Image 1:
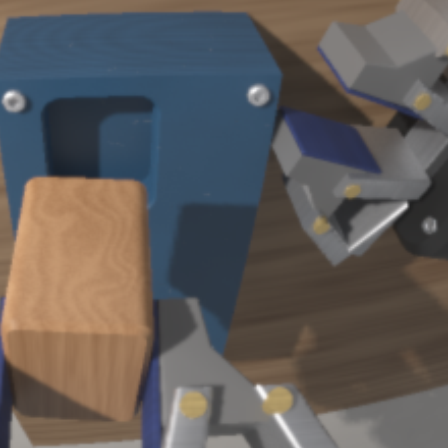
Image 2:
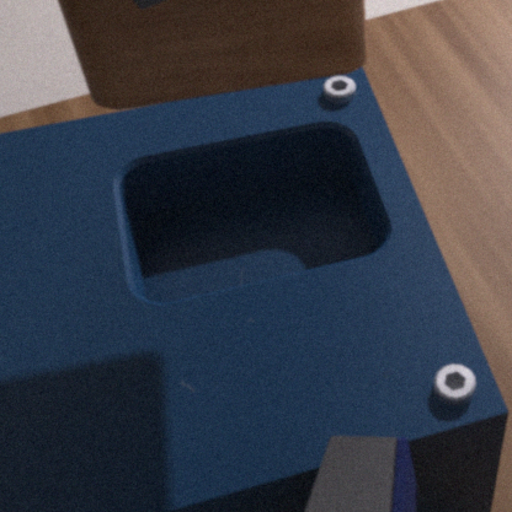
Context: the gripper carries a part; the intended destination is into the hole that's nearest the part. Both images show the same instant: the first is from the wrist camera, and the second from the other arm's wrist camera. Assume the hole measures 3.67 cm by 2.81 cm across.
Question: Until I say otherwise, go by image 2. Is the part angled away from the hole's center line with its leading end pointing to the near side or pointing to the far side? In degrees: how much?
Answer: 2 degrees to the near side
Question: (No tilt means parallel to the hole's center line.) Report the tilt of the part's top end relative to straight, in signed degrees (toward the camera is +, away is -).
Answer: -2°
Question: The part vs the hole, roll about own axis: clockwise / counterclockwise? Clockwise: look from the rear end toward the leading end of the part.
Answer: Clockwise
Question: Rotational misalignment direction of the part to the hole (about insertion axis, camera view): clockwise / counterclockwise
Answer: clockwise
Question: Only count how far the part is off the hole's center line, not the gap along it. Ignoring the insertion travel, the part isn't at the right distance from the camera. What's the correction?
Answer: Bring it closer to the camera.
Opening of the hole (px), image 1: [101, 159]
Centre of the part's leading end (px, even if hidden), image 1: [85, 233]
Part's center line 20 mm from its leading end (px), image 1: [80, 304]
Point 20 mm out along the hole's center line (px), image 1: [103, 211]
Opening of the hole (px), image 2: [250, 204]
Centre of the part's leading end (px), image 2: [225, 37]
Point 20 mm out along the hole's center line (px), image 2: [232, 106]
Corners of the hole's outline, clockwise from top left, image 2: [115, 165], [345, 119], [394, 246], [136, 307]
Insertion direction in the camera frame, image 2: [-0.05, 0.65, 0.76]
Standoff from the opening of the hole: 28.2 mm
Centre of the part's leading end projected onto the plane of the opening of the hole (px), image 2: [252, 183]
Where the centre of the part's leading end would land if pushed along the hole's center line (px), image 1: [85, 156]
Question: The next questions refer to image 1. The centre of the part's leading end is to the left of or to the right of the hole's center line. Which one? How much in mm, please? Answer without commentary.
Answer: 4.2 mm left
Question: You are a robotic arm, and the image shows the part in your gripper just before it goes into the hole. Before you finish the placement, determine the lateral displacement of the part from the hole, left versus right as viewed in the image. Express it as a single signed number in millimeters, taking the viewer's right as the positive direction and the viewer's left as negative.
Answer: -4.2 mm
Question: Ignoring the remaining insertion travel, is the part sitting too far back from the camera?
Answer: No.
